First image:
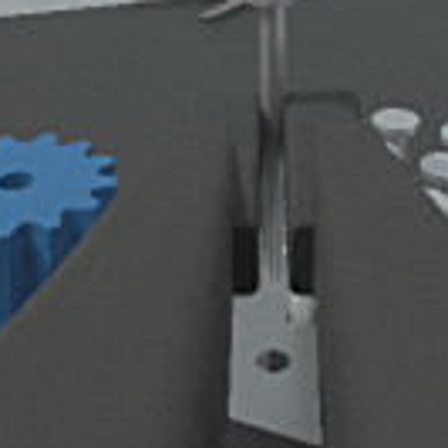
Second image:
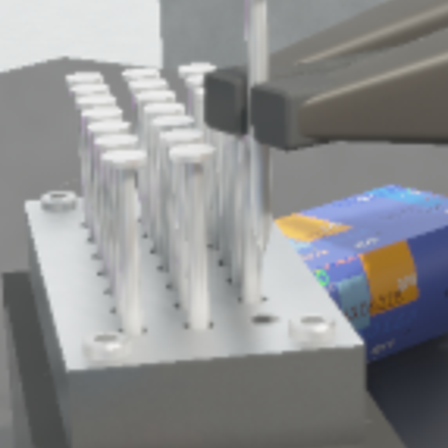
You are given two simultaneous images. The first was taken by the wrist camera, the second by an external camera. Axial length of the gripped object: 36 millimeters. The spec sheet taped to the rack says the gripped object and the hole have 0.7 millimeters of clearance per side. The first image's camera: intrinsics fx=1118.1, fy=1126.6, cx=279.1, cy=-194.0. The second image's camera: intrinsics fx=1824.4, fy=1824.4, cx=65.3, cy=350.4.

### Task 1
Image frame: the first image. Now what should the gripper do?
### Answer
It's lined up and straight, so push it straight in.
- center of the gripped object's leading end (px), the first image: [273, 291]
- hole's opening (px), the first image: [273, 361]
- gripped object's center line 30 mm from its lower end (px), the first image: [272, 42]
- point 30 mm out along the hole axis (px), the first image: [272, 118]
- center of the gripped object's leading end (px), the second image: [262, 255]
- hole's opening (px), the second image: [264, 319]
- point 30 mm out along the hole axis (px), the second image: [258, 97]
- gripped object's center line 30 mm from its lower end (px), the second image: [256, 27]
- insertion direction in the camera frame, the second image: [0.06, 0.94, 0.34]
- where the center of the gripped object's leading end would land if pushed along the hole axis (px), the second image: [264, 319]
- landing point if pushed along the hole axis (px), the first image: [274, 361]
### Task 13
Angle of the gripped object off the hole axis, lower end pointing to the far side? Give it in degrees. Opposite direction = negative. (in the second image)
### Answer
0
